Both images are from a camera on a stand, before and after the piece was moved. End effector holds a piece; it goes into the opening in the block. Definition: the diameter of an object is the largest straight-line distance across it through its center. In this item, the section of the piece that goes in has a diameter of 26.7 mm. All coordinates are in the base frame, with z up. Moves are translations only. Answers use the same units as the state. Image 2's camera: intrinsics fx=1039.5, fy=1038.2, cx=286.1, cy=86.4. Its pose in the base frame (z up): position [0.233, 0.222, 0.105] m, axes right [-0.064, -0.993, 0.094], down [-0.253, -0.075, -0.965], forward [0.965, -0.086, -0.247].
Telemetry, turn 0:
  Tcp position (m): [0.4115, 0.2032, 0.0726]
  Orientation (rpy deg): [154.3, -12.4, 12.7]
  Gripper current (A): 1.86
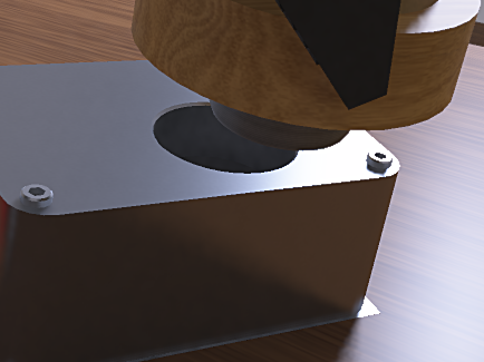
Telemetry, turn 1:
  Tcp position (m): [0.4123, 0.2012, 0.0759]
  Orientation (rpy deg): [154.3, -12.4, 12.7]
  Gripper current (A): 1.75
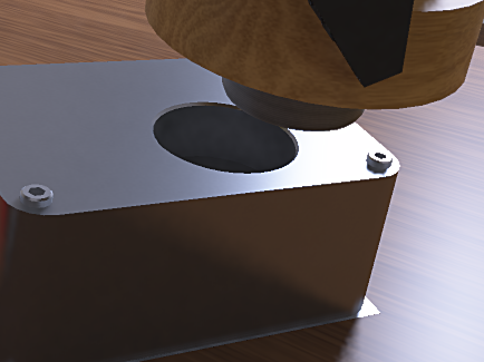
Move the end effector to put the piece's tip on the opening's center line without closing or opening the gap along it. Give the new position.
[0.4349, 0.2101, 0.0805]
